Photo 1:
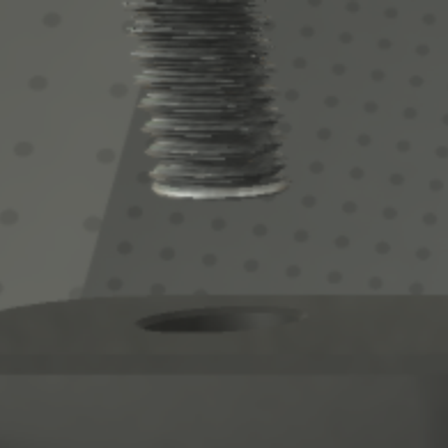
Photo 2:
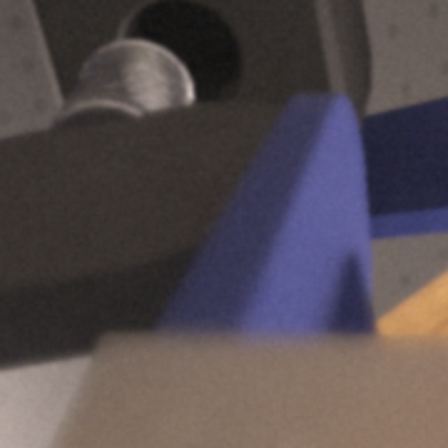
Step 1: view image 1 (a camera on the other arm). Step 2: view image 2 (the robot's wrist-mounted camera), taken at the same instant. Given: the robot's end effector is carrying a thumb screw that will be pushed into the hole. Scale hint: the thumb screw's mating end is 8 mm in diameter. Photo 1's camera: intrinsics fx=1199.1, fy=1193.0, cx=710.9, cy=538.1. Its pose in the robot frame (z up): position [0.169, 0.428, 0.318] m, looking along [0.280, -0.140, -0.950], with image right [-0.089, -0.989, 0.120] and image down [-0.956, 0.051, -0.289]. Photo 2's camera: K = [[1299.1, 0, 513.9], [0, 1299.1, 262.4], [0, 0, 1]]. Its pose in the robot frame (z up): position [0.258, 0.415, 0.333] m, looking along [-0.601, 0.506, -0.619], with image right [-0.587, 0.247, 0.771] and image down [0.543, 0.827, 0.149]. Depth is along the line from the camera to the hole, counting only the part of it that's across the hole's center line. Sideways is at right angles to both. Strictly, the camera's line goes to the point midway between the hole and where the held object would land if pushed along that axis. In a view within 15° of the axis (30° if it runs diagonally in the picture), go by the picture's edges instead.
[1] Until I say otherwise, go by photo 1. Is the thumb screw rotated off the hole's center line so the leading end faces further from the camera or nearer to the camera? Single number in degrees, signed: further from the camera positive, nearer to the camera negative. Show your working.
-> If it were straight, the thumb screw would be seen about 87° from end-on
It's seen about 81° from end-on
Its rear end leans 87 - 81 = 6° nearer to the camera, so its leading end points further from the camera
=> 6
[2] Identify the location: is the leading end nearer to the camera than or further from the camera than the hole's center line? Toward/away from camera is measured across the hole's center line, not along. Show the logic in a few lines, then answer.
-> Photo 1: leading end at [223, 190], hole at [222, 318]
Photo 2: leading end at [138, 89], hole at [180, 56]
Let g be the gap along the axis, d the offset away from photo 1's camera, and s the offset to the right in photo 1
s ≈ 1.1 mm
In photo 1 it looks 7.5 mm out along the axis: 0.99 g + 0.15 d = 7.5
In photo 2 it looks 3.6 mm out along the axis: 0.45 g + 0.79 d - 0.42 s = 3.6
Solving: g = 7.4 mm, d = 0.9 mm
=> further
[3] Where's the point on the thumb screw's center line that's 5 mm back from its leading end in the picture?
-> [210, 101]
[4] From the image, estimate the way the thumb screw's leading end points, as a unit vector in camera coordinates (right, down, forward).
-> [-0.02, 0.90, 0.43]
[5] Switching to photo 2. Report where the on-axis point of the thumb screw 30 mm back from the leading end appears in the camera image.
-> [39, 309]
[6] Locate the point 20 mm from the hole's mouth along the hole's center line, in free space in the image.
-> [108, 178]
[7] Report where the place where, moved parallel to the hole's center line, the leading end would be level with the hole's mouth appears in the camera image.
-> [163, 49]
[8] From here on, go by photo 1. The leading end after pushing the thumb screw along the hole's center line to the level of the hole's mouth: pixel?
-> [240, 315]
